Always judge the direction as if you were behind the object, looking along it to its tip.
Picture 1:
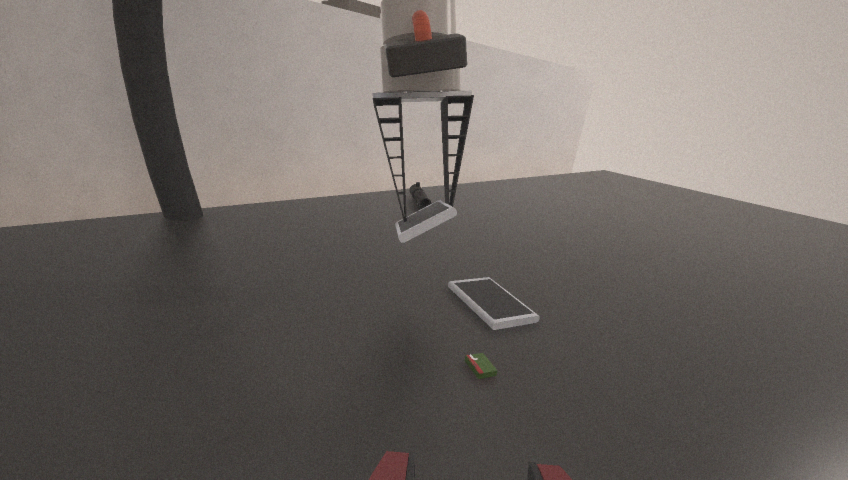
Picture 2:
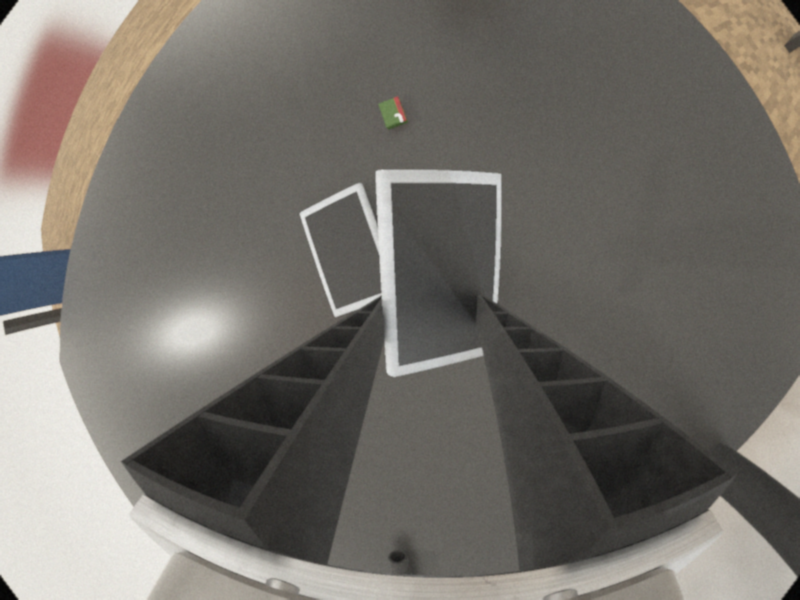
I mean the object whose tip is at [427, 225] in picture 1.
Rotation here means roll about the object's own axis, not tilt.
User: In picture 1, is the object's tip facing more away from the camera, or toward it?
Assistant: Toward
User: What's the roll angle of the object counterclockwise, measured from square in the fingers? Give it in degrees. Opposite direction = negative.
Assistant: -24
